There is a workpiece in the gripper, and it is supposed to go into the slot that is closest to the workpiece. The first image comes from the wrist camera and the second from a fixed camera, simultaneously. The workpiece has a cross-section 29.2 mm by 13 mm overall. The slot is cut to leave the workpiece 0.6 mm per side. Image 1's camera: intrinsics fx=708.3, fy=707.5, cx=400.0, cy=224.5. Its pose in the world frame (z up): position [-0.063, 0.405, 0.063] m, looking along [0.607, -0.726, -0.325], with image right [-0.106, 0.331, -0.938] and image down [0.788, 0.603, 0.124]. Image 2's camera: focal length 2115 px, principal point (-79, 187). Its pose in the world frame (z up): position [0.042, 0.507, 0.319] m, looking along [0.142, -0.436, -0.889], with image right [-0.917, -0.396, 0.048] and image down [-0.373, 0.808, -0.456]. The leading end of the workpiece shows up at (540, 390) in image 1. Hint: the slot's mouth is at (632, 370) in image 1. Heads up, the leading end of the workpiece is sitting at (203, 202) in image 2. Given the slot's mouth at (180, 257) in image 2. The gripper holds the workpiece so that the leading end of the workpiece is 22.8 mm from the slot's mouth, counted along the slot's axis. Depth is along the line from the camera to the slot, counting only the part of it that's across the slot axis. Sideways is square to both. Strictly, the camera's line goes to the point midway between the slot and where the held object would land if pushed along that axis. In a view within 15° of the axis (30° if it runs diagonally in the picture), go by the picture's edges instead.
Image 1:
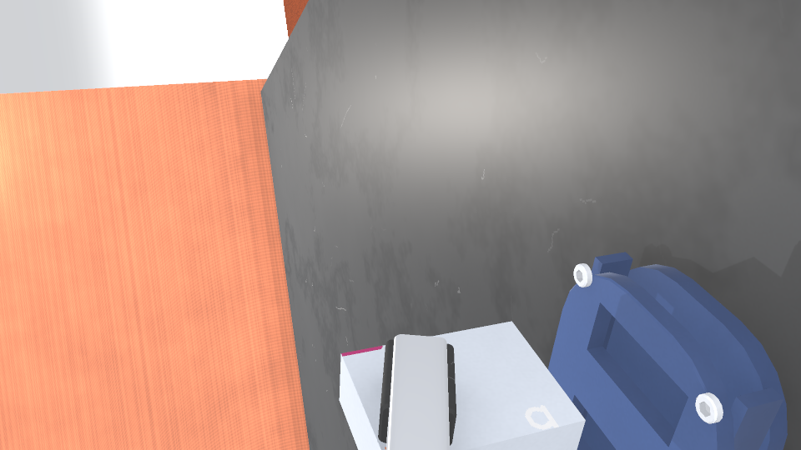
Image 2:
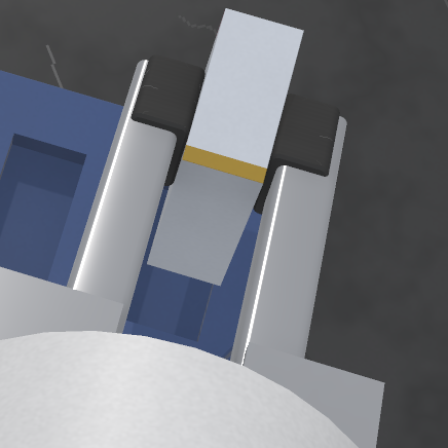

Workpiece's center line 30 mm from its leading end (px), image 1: (402, 421)
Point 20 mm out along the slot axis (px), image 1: (551, 389)
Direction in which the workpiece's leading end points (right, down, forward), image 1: [0.94, -0.12, 0.32]
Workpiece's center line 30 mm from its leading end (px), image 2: (234, 119)
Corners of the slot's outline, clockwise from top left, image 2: (163, 177), (236, 198), (198, 342), (121, 318)
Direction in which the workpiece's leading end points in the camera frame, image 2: [-0.05, 0.46, 0.89]
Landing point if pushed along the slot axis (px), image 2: (182, 258)
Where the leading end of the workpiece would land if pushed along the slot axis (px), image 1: (633, 369)
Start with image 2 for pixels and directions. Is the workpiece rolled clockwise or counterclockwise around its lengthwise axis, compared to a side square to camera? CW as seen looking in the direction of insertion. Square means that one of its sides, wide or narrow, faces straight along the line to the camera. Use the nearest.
Counterclockwise
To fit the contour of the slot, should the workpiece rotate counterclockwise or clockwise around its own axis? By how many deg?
0 degrees
